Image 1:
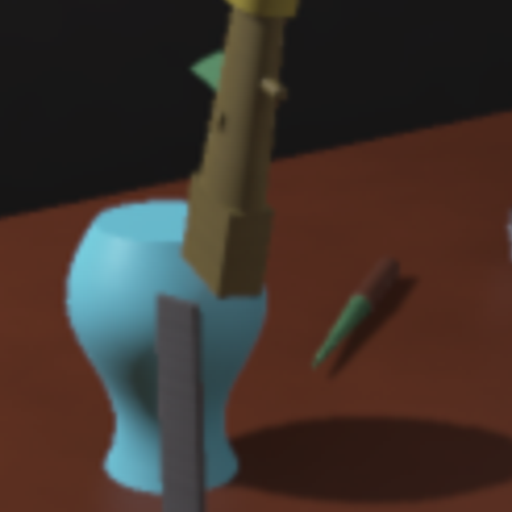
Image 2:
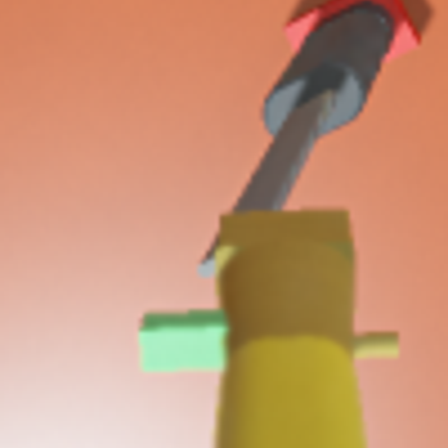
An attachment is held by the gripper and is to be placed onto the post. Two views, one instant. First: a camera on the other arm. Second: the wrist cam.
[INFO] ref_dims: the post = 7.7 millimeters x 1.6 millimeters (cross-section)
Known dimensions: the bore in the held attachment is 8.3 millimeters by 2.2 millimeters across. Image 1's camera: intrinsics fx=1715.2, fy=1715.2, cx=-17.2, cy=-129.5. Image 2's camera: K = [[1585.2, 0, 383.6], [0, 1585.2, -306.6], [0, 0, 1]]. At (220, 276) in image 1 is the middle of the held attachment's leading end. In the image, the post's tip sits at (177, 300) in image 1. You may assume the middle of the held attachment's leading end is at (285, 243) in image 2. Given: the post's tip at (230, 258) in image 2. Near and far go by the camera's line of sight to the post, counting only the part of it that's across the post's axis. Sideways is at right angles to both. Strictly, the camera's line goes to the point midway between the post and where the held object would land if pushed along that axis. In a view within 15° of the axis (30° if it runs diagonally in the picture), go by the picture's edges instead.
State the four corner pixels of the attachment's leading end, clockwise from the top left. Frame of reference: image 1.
(179, 256), (222, 254), (262, 297), (217, 300)

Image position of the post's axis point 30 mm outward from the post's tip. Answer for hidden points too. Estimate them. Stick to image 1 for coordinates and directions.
(171, 89)

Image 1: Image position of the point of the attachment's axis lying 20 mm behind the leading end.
(240, 140)

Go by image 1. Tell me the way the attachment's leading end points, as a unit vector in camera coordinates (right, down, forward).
[-0.10, 0.97, 0.23]

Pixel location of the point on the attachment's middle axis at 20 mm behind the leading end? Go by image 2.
(286, 308)

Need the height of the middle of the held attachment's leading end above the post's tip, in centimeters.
0.49

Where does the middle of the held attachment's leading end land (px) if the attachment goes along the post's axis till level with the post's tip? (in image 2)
(293, 225)

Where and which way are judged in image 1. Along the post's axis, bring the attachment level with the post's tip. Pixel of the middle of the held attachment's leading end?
(221, 311)

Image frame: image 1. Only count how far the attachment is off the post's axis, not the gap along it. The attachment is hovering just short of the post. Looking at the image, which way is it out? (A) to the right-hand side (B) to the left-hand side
A

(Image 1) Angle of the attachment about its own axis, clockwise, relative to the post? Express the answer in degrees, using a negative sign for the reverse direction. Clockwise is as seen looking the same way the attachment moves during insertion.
26.6

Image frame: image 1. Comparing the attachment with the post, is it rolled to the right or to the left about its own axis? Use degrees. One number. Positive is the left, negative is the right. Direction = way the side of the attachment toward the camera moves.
26.6

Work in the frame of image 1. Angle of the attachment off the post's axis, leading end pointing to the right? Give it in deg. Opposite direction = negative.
-9.1

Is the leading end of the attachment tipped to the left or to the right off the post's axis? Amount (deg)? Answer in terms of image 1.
9.1 degrees left

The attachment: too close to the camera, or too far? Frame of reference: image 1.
Too close

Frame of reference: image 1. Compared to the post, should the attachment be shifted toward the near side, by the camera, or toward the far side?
Toward the far side, 4.7 mm.

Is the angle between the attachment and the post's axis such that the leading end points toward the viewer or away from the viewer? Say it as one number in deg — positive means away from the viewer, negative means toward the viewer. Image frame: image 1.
7.6

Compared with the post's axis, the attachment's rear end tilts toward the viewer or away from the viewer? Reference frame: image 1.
Toward
